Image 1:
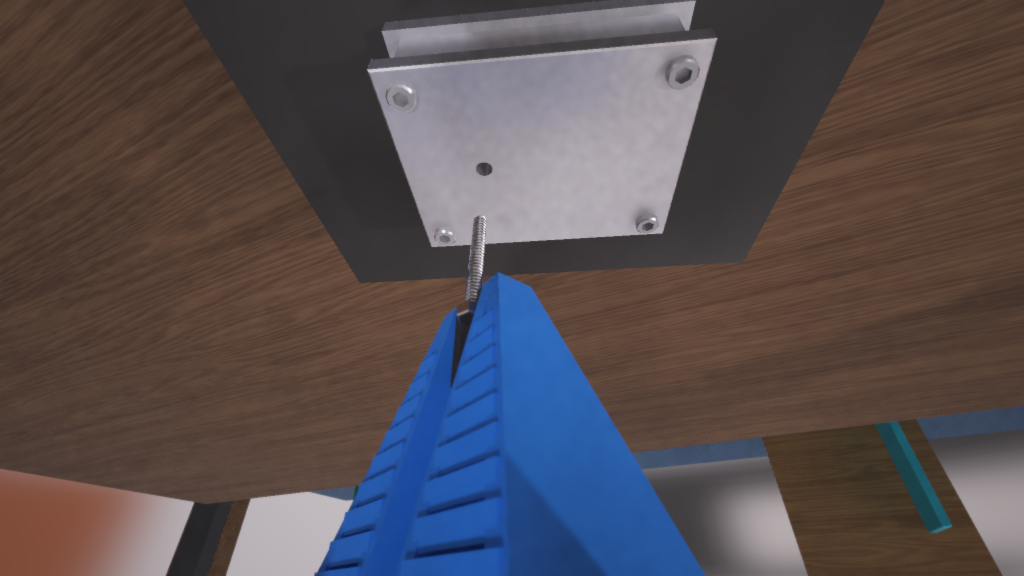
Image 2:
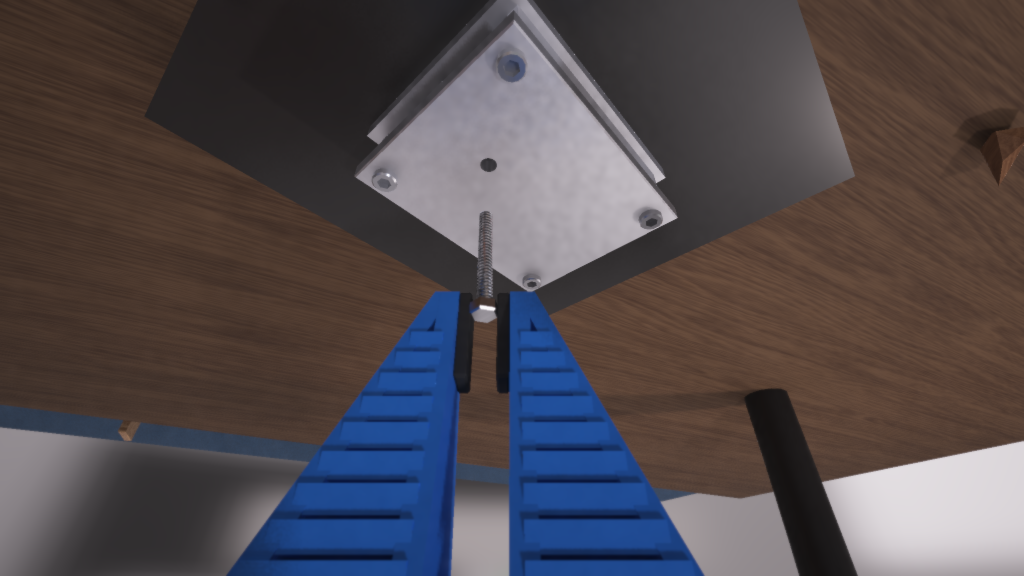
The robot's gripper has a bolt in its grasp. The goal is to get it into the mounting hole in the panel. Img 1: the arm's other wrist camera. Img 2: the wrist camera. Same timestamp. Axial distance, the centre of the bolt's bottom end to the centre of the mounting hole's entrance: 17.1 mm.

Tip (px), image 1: (480, 219)
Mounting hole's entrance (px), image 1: (484, 169)
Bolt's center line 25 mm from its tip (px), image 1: (471, 312)
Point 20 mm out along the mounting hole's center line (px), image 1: (480, 229)
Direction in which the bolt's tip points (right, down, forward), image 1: [0.02, -0.78, 0.62]
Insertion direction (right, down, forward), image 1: [0.00, -0.81, 0.59]
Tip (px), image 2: (485, 215)
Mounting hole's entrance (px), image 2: (488, 165)
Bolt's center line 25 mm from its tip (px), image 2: (484, 309)
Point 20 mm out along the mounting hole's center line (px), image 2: (485, 225)
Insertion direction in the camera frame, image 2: [0.00, -0.81, 0.59]
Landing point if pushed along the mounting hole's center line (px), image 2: (488, 164)
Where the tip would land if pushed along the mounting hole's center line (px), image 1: (483, 168)
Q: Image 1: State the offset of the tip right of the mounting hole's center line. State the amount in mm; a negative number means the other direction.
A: -0.2
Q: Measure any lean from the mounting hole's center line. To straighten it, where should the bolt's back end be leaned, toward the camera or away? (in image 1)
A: It should be leaned away from the camera.
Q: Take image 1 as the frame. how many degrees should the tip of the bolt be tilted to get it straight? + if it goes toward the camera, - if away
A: +3°
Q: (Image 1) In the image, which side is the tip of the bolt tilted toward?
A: Right
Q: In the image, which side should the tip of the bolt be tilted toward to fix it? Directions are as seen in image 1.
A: Left
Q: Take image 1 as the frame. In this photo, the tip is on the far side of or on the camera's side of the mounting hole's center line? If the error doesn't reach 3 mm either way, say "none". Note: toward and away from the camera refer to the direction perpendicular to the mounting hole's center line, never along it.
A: none
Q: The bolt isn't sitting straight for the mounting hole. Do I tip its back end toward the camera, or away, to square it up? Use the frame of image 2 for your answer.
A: Away
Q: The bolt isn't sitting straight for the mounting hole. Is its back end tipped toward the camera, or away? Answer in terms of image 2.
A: Toward
